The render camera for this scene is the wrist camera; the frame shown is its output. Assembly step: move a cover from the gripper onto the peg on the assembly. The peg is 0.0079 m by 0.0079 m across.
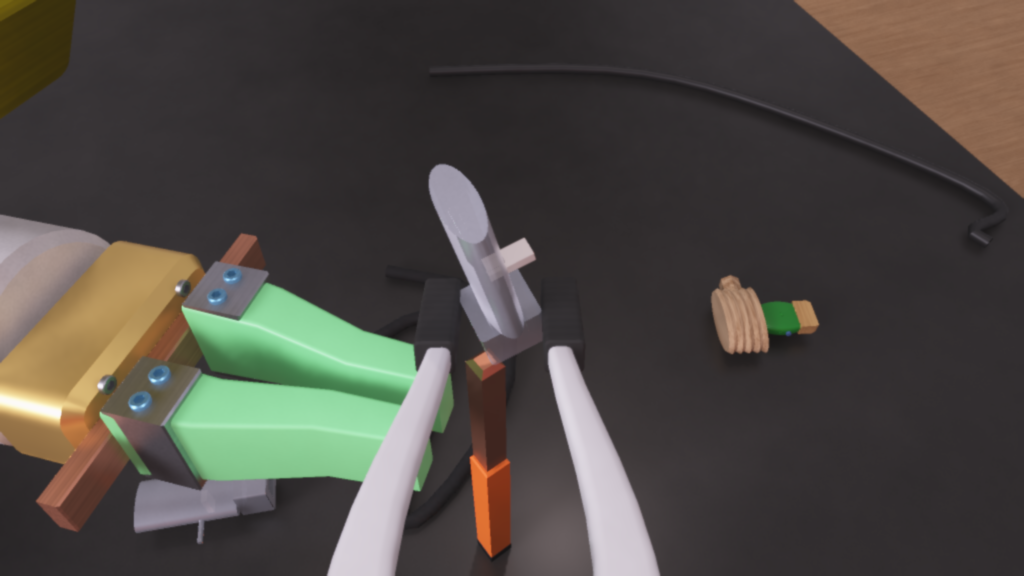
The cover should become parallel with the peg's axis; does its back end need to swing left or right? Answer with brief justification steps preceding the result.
Leading end at (508, 327)
50 mm back along its center line: (461, 211)
If it were straight, that would be at (507, 181)
The difference has a component of 46.8 px left
At about 4.95 px/mm, that's 46.8 / 4.95 = 9.5 mm
Its back end leans asin(9.5 / 50) = 11° that way, so its leading end points right
Final answer: Right
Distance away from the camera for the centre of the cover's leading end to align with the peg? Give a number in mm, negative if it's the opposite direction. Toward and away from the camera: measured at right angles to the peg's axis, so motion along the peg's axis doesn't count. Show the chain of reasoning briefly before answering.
Leading end at (508, 327), peg at (485, 360)
Gap along the axis ≈ 16.5 mm
Pushed straight on, it lands at (508, 363)
Its miss has a component of 3.3 px towards the camera
Scale that way ≈ 3.06 px/mm
Offset = 3.3 / 3.06 = 1.1 mm
Final answer: 1.1
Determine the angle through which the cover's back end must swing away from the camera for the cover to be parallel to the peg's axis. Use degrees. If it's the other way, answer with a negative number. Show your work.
Leading end at (508, 327)
50 mm back along its center line: (461, 211)
If it were straight, that would be at (507, 181)
The difference has a component of 23.8 px towards the camera
At about 3.43 px/mm, that's 23.8 / 3.43 = 6.9 mm
Its back end leans asin(6.9 / 50) = 8° that way, so its leading end points away from the camera
Final answer: 8
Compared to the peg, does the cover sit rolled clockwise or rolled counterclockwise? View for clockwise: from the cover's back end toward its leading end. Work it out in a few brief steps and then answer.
Across its leading end, its midline runs from (480, 341) to (536, 312)
Matched to the peg, that would run from (483, 346) to (533, 307)
So it's rolled about 12° clockwise
Final answer: Clockwise
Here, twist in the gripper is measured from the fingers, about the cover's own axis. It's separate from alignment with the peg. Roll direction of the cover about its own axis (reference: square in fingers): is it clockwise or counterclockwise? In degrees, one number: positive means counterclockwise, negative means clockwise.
25
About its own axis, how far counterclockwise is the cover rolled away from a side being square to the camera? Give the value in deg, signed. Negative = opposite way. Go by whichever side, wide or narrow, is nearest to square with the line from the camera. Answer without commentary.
6
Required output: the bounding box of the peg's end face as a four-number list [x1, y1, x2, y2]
[473, 350, 496, 370]
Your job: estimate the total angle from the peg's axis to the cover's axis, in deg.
14
